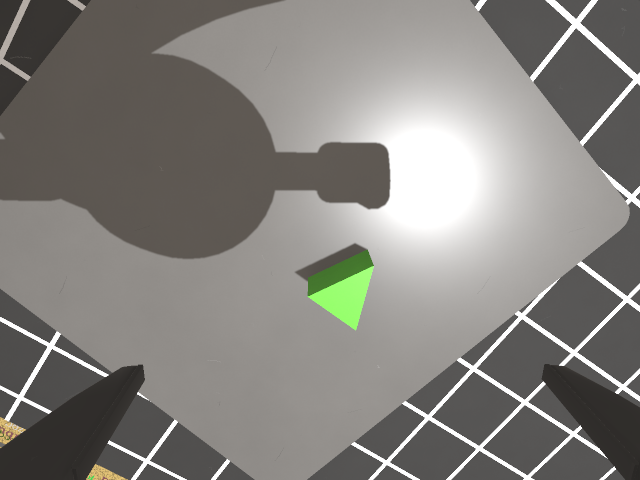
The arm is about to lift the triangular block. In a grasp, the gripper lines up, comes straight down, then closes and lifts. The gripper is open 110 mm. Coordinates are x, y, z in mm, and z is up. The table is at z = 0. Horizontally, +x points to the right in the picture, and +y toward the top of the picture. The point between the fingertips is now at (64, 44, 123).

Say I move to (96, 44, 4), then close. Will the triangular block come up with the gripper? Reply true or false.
false

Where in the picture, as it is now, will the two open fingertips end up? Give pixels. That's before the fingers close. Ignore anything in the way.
(284, 239) and (489, 240)

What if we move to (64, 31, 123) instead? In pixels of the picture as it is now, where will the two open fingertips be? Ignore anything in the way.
(149, 411) and (535, 409)

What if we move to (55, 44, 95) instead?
(146, 323) and (474, 323)

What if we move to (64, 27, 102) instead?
(172, 380) and (504, 379)

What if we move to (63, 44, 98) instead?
(169, 327) and (502, 327)

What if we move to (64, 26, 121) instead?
(154, 419) and (529, 418)

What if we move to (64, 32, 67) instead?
(198, 316) and (469, 316)
